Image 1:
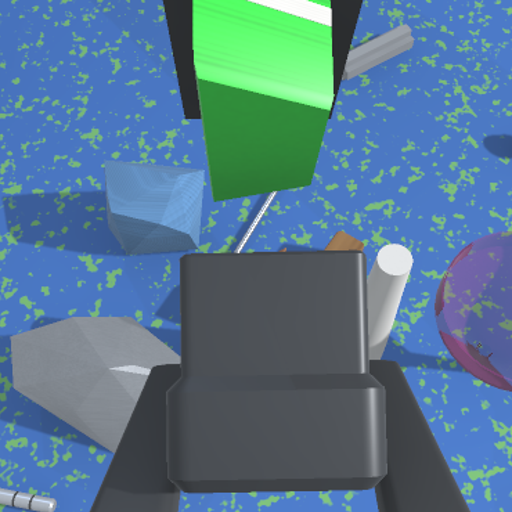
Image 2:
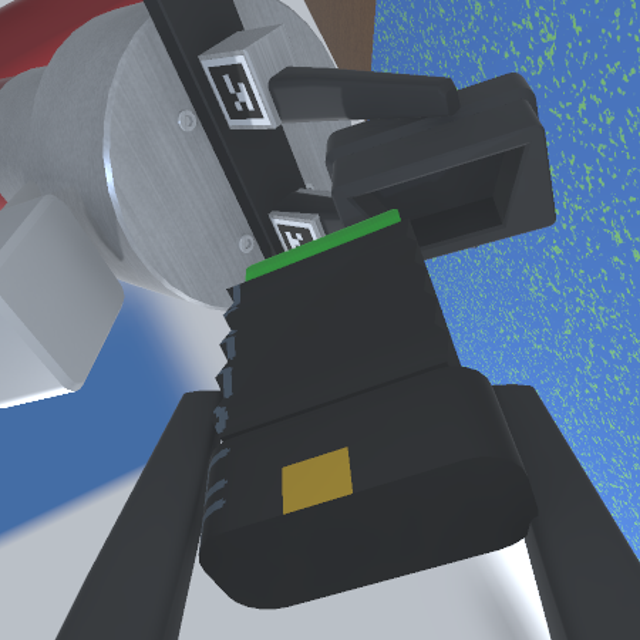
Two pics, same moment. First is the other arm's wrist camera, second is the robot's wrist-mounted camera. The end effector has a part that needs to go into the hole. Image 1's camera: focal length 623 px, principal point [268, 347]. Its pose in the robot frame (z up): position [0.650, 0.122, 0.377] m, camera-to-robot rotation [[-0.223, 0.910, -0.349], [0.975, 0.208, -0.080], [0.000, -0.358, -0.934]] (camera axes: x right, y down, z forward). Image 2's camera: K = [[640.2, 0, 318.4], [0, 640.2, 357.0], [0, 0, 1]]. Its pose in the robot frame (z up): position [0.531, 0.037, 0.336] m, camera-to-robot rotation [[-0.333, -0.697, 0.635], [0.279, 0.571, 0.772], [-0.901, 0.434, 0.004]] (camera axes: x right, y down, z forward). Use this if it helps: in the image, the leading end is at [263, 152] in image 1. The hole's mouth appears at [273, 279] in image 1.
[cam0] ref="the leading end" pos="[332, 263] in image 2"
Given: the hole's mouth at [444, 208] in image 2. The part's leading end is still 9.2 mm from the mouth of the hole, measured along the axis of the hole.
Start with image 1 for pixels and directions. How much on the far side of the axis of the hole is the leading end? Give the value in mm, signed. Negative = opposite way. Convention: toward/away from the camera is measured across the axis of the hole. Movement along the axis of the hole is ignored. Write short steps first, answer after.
Image 1: leading end at [263, 152], hole at [273, 279]
Image 2: leading end at [332, 263], hole at [444, 208]
Let g be the gap along the axis, d the offset away from image 1's camera, and s the offset to the right in image 1
s ≈ -0.8 mm
In image 1 it looks 12.3 mm out along the axis: 0.99 g - 0.15 d = 12.3
In image 2 it looks -20.4 mm across the axis (right is positive): 1.0 d + 0.02 s = -20.4
Solving: g = 9.3 mm, d = -20.4 mm
Answer: -20.4
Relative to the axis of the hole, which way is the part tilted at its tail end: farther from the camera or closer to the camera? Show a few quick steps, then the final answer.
Leading end at [263, 152]
10 mm back along its center line: [261, 58]
If it were straight, that would be at [261, 53]
The difference has a component of 4.8 px farther from the camera
At about 5.18 px/mm, that's 4.8 / 5.18 = 0.9 mm
Its tail end leans asin(0.9 / 10) = 5° that way, so its leading end points closer to the camera
Answer: Farther
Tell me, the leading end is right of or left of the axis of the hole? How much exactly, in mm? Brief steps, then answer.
Leading end at [263, 152], hole at [273, 279]
Gap along the axis ≈ 9.2 mm
Pushed straight in, it lands at [265, 246]
Its miss has a component of 6.9 px left
Scale that way ≈ 8.82 px/mm
Offset = 6.9 / 8.82 = 0.8 mm
Answer: Left, 0.8 mm
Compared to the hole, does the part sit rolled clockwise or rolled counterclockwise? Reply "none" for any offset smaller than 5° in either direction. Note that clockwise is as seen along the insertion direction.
none
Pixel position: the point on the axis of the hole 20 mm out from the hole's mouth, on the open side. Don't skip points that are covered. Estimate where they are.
[270, 127]
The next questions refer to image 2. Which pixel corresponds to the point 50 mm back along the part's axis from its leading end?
[360, 492]
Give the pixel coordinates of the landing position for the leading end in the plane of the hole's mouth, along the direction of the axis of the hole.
[333, 236]
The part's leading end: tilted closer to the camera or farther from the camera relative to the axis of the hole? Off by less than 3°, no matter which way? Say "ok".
ok
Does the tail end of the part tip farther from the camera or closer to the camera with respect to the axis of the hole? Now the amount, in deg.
Closer, 1°
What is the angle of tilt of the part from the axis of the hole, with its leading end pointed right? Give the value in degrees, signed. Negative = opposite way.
-5
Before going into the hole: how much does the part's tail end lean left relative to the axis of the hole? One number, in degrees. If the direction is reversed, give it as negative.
-5
